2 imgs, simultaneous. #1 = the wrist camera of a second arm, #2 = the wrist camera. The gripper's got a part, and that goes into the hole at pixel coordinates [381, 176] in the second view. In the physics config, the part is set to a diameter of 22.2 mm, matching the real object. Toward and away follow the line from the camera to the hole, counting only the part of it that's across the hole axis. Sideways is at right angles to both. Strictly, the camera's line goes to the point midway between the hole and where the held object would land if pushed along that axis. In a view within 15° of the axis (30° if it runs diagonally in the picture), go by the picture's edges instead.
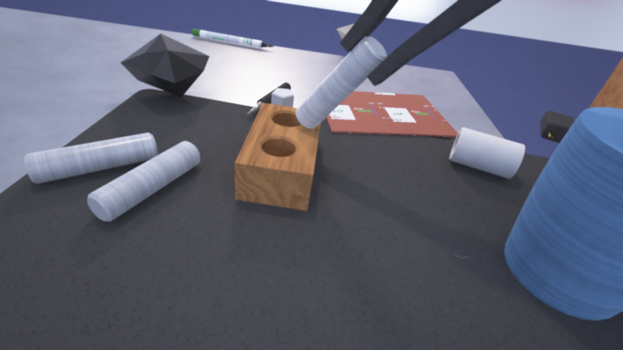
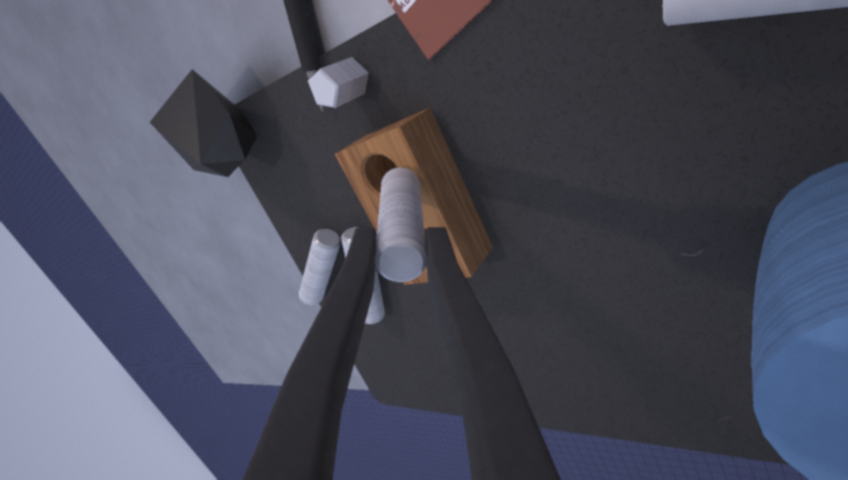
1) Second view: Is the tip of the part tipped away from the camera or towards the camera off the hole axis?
Away
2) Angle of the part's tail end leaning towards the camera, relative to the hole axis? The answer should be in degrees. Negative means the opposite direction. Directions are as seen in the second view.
28.6
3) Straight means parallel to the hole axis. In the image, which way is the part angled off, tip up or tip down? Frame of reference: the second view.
Tip up
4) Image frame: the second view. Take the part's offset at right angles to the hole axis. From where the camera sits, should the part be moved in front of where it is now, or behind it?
behind
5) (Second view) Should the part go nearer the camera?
No
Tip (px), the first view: (304, 119)
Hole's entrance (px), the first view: (287, 118)
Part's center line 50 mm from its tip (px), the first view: (343, 80)
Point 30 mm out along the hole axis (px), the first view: (290, 86)
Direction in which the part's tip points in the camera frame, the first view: [-0.59, 0.49, 0.64]
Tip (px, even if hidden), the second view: (400, 184)
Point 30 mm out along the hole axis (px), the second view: (351, 198)
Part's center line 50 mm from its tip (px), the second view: (400, 223)
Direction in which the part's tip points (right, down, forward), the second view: [-0.05, -0.49, 0.87]
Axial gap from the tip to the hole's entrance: 5.0 mm
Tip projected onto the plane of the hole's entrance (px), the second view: (405, 180)
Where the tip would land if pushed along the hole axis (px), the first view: (304, 124)
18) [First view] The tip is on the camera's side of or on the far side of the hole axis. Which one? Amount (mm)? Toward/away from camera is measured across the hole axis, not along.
Camera's side, 8.2 mm
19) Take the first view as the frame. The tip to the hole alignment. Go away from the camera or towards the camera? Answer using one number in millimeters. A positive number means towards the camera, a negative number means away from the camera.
-8.2
